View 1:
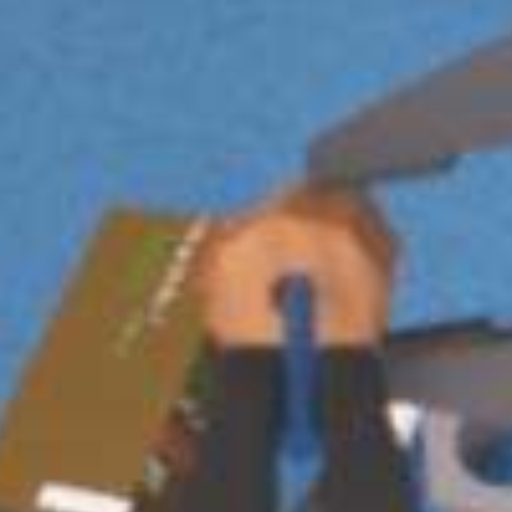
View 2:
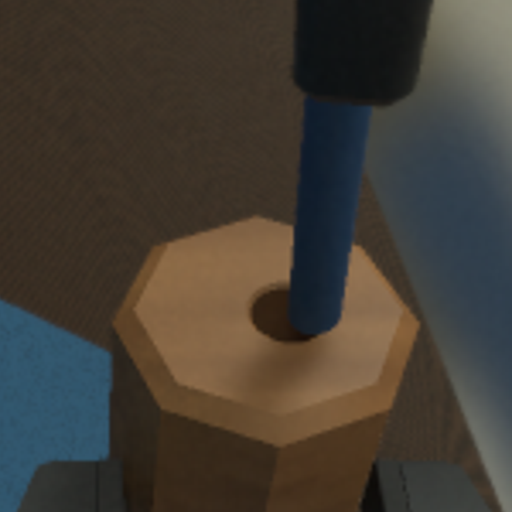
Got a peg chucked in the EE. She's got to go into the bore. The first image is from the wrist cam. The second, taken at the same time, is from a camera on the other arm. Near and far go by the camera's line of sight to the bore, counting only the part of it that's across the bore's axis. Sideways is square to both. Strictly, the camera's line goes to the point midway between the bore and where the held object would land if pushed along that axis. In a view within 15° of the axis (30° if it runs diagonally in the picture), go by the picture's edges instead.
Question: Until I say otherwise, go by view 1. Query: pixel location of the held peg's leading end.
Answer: x=299, y=286
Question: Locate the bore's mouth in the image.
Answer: x=292, y=297
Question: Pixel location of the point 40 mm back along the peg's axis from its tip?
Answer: x=299, y=419
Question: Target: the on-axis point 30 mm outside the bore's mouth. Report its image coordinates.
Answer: x=251, y=372
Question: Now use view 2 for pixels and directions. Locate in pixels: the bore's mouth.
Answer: x=288, y=312
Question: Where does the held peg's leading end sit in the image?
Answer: x=314, y=312
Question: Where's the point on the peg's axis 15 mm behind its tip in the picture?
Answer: x=330, y=169
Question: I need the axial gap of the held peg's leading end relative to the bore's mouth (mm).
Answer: 1.5 mm
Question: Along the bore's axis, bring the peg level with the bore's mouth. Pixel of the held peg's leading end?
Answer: x=311, y=326
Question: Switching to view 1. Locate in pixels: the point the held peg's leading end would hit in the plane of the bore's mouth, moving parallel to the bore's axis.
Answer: x=301, y=283
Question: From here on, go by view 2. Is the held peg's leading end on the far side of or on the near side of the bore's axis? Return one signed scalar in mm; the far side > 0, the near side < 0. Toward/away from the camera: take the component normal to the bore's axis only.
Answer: -1.0
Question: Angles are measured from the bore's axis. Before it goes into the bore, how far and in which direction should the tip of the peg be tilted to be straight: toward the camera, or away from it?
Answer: 8° toward the camera
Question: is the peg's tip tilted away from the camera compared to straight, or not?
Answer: yes
